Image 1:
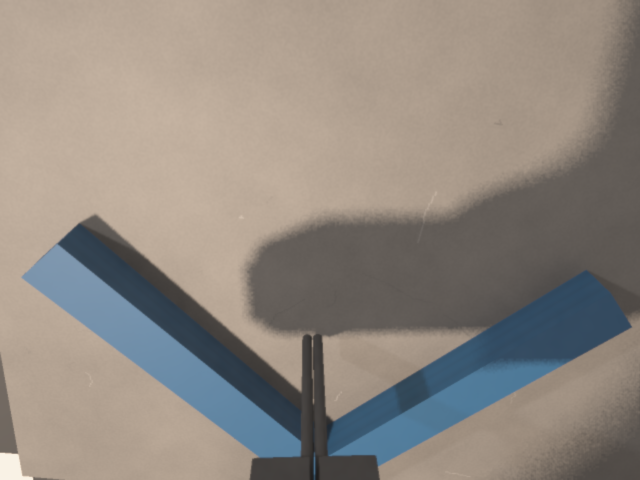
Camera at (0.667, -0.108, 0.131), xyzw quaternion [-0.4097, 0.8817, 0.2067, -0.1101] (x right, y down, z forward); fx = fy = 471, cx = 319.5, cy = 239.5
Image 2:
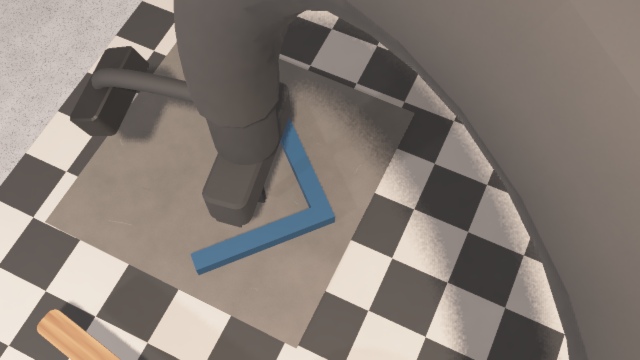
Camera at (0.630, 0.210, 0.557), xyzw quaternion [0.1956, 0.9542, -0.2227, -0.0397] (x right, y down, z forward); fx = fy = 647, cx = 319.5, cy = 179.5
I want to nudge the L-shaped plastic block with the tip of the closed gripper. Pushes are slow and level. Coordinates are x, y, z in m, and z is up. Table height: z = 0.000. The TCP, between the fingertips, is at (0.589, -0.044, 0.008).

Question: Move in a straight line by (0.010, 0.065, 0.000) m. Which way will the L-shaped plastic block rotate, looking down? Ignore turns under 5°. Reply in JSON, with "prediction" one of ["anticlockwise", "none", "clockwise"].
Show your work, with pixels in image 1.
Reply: The push goes from (312, 345) to (156, 420).
In image 1, it goes mostly left.
The center of mass is at (327, 381).
The push's line passes above the center of mass.
Pushing left, above the center of mass, turns it counterclockwise.
Answer: {"prediction": "anticlockwise"}
